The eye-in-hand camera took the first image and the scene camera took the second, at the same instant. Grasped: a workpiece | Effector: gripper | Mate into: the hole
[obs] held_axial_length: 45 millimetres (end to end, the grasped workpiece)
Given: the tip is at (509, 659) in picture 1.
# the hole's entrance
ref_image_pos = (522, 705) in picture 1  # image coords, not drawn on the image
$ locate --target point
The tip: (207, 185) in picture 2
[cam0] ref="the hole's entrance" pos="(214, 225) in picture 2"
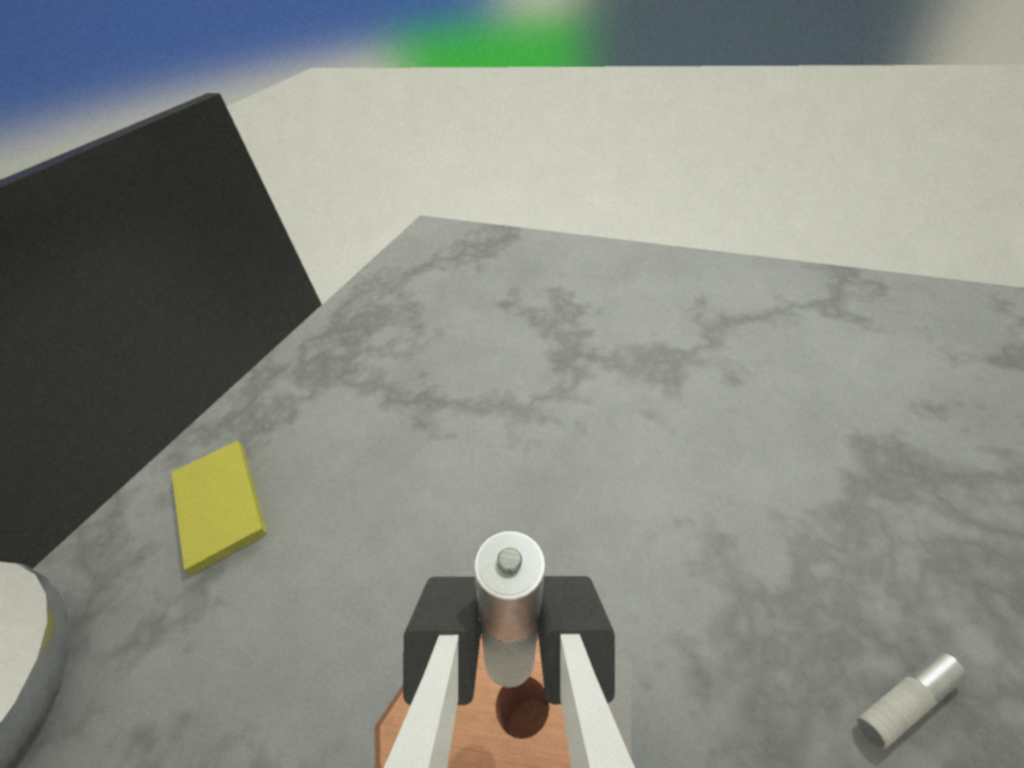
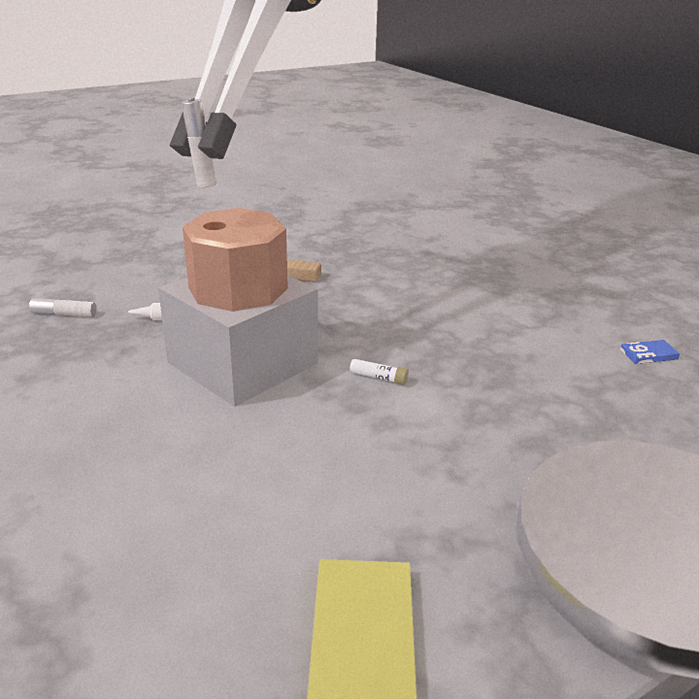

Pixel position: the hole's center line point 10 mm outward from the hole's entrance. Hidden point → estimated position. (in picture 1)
(517, 695)
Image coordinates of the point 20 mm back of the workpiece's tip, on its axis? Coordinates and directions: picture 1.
(509, 623)
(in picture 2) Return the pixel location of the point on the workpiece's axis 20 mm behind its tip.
(200, 147)
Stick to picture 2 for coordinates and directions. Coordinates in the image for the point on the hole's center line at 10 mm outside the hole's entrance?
(213, 208)
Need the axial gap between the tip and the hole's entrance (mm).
24.5
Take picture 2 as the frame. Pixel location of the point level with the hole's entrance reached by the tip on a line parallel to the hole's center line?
(210, 227)
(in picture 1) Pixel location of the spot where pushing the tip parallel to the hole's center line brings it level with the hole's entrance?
(521, 689)
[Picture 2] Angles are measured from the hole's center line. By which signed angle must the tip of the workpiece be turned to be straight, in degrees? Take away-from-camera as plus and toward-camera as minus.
+4.2°
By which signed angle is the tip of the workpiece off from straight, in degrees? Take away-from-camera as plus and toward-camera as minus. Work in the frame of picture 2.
-4.2°
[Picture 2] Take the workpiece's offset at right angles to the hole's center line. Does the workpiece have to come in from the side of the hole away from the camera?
No
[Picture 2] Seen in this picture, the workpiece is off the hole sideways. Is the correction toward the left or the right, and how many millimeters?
Toward the right, 2.3 mm
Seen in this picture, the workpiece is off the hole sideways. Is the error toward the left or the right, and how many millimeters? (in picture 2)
Toward the left, 2.3 mm
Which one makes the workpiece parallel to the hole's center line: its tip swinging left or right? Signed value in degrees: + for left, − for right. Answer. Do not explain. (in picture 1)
-7.0
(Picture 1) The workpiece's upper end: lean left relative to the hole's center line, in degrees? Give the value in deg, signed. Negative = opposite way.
-7.0
